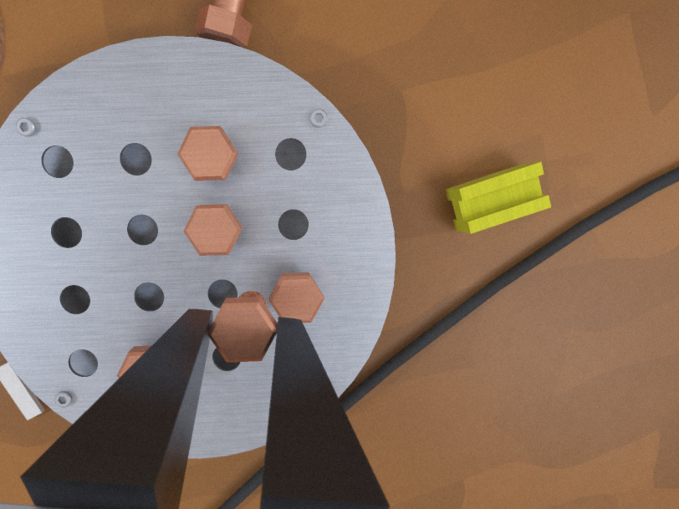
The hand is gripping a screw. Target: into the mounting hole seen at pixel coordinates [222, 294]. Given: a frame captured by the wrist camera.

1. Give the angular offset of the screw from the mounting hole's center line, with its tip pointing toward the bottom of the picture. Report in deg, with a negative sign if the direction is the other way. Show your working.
Tip at (251, 305)
30 mm back along its center line: (244, 325)
If it were straight, that would be at (245, 325)
The difference has a component of 0.3 px toward the bottom of the picture
At about 3.0 px/mm, that's 0.3 / 3.0 = 0.1 mm
Its rear end leans asin(0.1 / 30) = 0° that way
Answer: 0
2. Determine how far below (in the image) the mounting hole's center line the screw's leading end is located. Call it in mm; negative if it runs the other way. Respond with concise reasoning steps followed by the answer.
Tip at (251, 305), mounting hole at (222, 294)
Gap along the axis ≈ 21.0 mm
Pushed straight in, it lands at (254, 294)
Its miss has a component of 0.8 px toward the bottom of the picture
Scale that way ≈ 2.34 px/mm
Offset = 0.8 / 2.34 = 0.3 mm
Answer: 0.3
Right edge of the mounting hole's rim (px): (237, 294)
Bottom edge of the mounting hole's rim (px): (223, 308)
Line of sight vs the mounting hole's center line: 13°
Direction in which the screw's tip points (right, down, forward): [-0.02, -0.21, 0.98]
